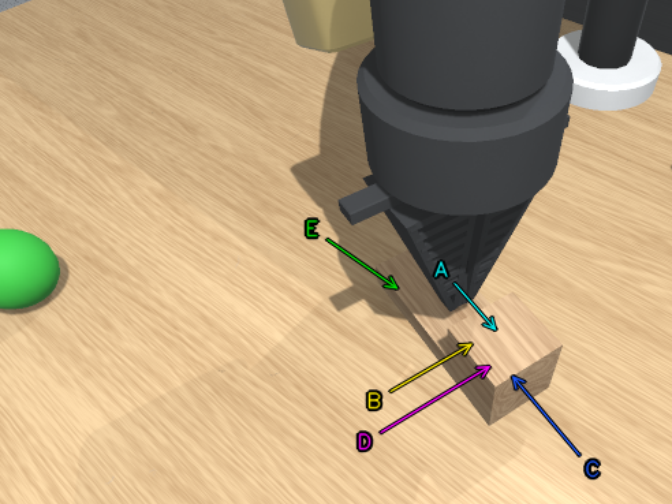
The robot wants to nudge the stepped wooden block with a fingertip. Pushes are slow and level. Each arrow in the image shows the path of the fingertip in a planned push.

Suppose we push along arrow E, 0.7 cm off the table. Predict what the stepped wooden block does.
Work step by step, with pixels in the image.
The push goes from (327, 239) to (396, 287).
In the image, it goes mostly right.
The center of mass is at (473, 333). Projected to the push's height, it's at (472, 341).
The push's line passes through the center of mass.
Pushing right, through the center of mass, slides it with almost no turn.
Answer: It slides along with almost no turn.
